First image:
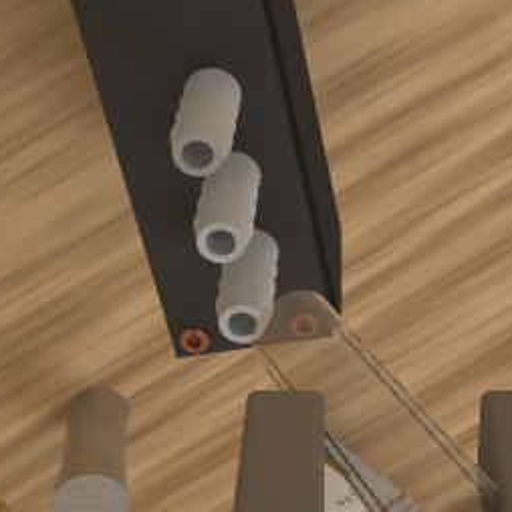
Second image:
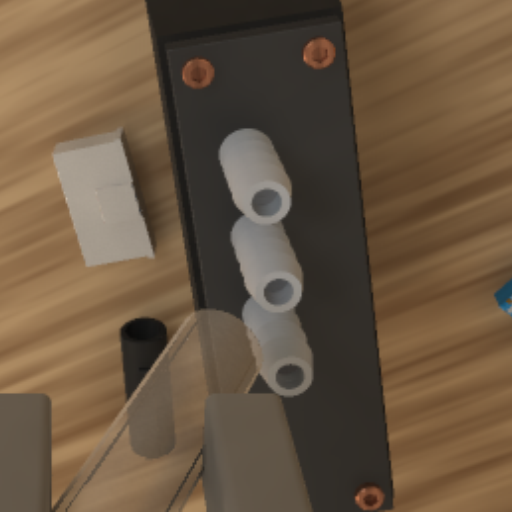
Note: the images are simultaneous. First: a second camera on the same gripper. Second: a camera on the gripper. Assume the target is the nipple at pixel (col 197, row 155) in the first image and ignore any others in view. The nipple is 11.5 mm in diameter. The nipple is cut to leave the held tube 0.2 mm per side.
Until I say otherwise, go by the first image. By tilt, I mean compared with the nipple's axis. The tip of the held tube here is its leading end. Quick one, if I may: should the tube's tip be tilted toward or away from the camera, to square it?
Toward
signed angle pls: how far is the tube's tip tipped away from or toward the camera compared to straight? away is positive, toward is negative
+9.8°
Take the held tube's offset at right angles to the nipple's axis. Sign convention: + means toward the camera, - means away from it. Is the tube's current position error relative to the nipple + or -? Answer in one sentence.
The error is -.
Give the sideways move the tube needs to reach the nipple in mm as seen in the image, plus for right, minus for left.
-20.6 mm
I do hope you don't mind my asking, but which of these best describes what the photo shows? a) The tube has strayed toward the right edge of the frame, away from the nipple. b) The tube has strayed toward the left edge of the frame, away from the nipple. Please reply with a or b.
a
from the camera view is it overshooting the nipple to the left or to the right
to the right
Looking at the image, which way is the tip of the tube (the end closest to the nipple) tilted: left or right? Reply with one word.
left
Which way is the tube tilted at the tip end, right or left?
Left
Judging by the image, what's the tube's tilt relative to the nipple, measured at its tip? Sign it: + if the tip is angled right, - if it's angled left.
-26.8°
